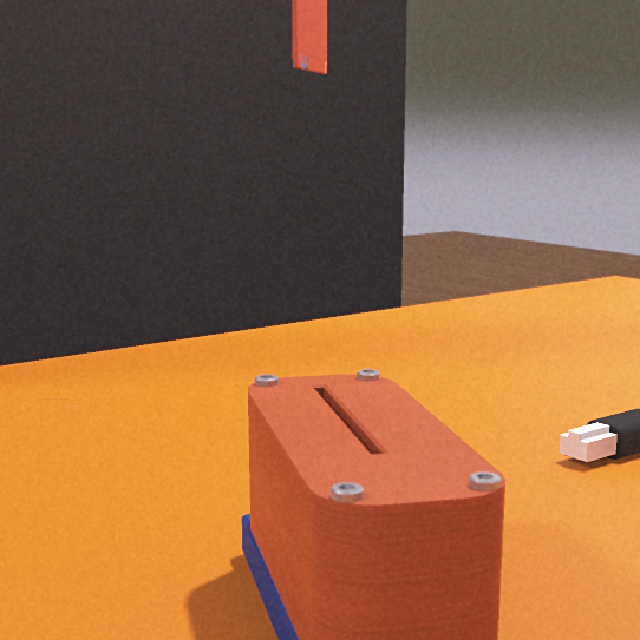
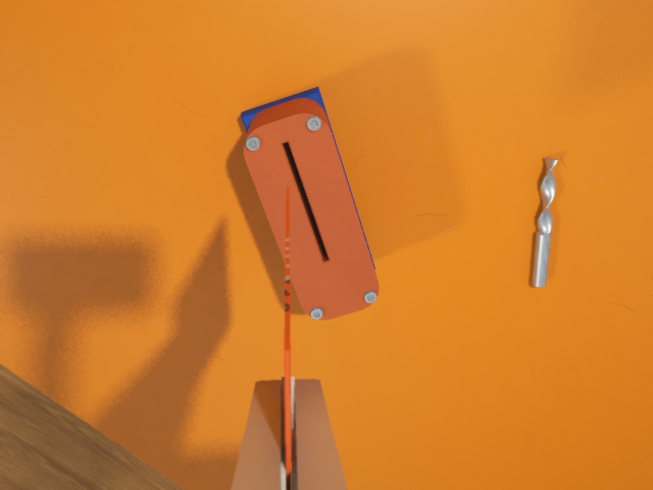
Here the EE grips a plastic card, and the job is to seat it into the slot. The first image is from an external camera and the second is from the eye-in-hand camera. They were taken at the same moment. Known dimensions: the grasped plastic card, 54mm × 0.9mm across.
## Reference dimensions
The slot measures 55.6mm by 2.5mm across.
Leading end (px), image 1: (311, 71)
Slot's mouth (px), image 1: (345, 415)
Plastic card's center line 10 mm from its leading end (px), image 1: (311, 19)
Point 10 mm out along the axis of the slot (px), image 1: (345, 371)
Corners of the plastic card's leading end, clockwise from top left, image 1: (293, 67), (298, 67), (326, 73), (322, 73)
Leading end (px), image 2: (288, 270)
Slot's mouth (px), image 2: (306, 205)
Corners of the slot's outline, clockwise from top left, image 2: (282, 144), (287, 142), (329, 260), (323, 262)
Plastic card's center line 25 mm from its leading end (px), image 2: (288, 310)
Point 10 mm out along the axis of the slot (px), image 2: (307, 213)
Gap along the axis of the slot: 72.4 mm
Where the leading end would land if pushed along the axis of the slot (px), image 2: (288, 195)
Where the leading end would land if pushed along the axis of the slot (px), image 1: (313, 409)
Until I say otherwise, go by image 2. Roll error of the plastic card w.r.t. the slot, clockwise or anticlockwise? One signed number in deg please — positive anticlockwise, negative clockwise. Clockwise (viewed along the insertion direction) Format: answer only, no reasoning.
-19
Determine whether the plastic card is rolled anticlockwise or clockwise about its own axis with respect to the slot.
Clockwise
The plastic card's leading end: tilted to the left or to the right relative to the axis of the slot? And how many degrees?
0 deg
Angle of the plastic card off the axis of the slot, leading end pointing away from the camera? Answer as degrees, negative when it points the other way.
0
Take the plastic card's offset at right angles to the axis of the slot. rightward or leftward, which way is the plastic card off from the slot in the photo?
leftward
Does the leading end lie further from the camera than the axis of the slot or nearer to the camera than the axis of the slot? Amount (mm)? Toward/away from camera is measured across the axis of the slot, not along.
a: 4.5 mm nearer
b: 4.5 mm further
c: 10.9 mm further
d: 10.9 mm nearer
a
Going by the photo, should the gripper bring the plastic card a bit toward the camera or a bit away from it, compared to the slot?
A bit away from the camera, 4.5 mm.
